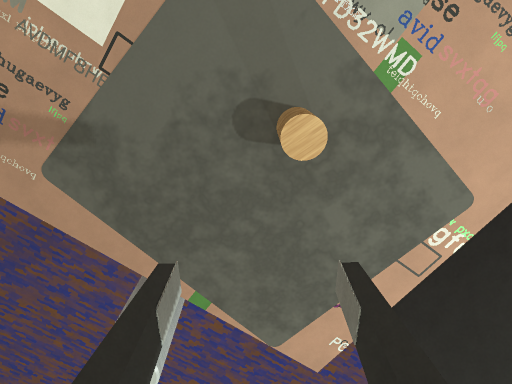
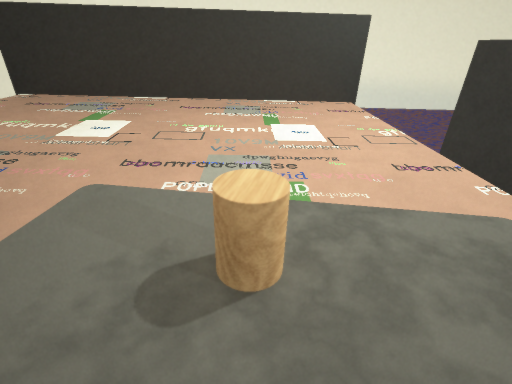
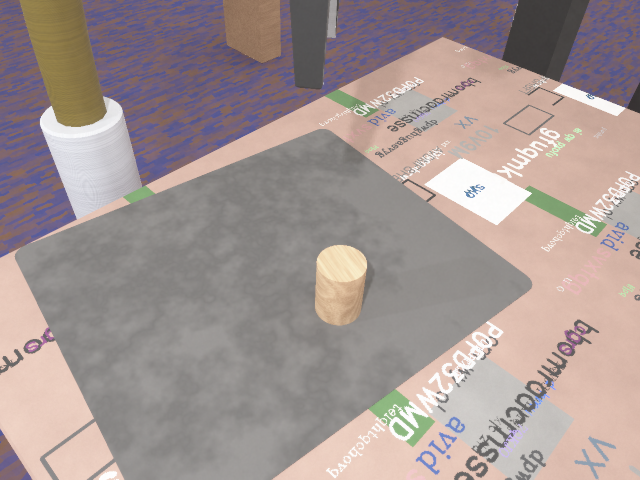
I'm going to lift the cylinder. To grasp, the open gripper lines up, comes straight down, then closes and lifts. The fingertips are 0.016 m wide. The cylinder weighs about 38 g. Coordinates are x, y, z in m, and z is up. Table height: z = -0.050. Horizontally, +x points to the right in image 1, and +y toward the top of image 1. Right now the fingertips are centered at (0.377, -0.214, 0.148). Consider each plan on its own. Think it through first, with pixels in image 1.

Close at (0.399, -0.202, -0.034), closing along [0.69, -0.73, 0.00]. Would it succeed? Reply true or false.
Open fingertips: (257, 122) and (302, 170)
Their height above the table: 0.016 m
Way in: clear.
The fingers overlap it by 0.038 m from their tips.
They meet a corner or a slope.
That's too steep for friction to hold.
Answer: false

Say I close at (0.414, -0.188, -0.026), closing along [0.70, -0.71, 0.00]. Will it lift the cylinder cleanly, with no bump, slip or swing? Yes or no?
Open fingertips: (273, 108) and (320, 159)
Their height above the table: 0.024 m
Way in: clear.
The fingers overlap it by 0.030 m from their tips.
Width at the pads: 0.038 m
Once gripped, the pads press on it head-on.
Weight: about 38 g
Center of mass: (299, 132), 0.003 m horizontally from the middle of where it's gripped
The pads can hold that.
Answer: Yes

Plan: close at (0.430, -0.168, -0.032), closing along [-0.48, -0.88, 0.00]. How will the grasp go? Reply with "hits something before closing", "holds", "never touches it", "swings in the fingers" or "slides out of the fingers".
Open fingertips: (297, 142) and (335, 78)
Their height above the table: 0.018 m
Way in: a finger hits the cylinder at (309, 155).
Answer: hits something before closing

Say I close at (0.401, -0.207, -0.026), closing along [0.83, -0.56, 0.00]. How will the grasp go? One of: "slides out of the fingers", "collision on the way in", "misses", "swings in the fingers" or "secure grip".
Open fingertips: (254, 134) and (310, 172)
Their height above the table: 0.024 m
Way in: clear.
The fingers overlap it by 0.030 m from their tips.
They meet a corner or a slope.
That's too steep for friction to hold.
Answer: slides out of the fingers

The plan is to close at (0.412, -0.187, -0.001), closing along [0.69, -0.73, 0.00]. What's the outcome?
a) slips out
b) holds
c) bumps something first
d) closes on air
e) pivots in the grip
Open fingertips: (273, 110) and (323, 166)
Their height above the table: 0.049 m
Way in: clear.
The fingers overlap it by 0.005 m from their tips.
Width at the pads: 0.038 m
Once gripped, the pads press on it head-on.
Weight: about 38 g
Center of mass: (299, 132), 0.003 m horizontally from the middle of where it's gripped
The pads can hold that.
Answer: b
